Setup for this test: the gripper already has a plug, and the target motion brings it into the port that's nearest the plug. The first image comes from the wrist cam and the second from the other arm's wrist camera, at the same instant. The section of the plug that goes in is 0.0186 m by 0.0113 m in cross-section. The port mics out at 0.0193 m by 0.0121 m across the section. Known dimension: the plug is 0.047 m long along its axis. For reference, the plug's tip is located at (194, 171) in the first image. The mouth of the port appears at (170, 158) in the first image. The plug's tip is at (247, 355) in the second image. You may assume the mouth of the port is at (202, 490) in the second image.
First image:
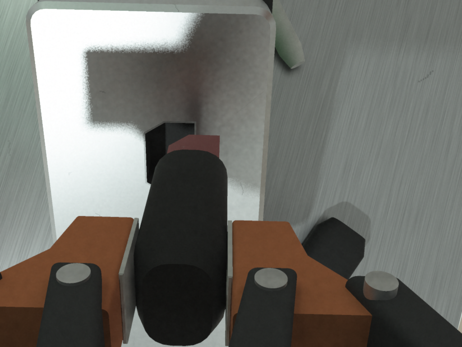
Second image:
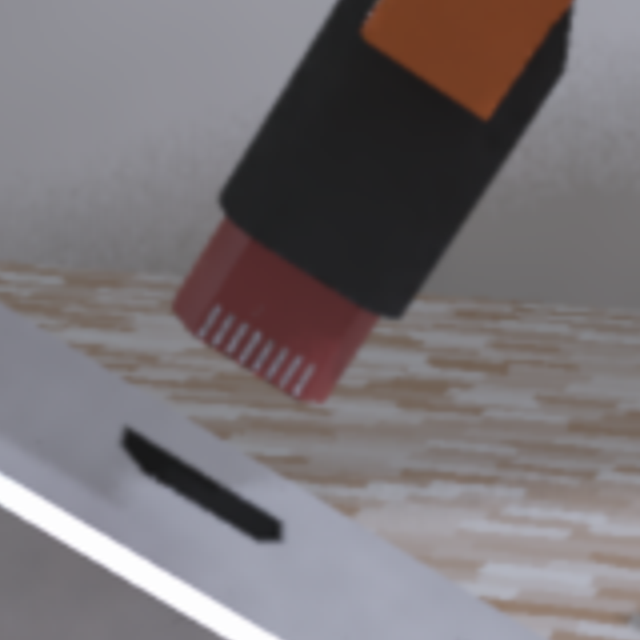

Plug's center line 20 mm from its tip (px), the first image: (188, 216)
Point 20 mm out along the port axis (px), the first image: (165, 197)
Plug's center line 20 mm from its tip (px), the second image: (352, 191)
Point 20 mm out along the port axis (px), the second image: (307, 329)
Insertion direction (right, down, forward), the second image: [-0.54, 0.79, 0.29]
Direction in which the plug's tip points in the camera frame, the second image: [-0.54, 0.78, 0.33]
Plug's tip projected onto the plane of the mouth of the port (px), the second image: (180, 459)
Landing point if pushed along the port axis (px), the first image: (194, 147)

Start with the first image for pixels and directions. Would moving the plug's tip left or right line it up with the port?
Left

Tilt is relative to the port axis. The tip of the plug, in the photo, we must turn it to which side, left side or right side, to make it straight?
left

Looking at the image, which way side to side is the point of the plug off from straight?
Right

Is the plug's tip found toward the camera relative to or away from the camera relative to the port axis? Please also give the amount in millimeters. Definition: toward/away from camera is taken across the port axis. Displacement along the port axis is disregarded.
Toward, 3.4 mm

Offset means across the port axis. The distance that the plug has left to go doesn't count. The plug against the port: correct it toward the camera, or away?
away

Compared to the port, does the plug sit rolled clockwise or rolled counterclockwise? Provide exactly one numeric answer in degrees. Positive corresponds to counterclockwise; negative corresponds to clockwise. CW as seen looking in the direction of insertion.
0
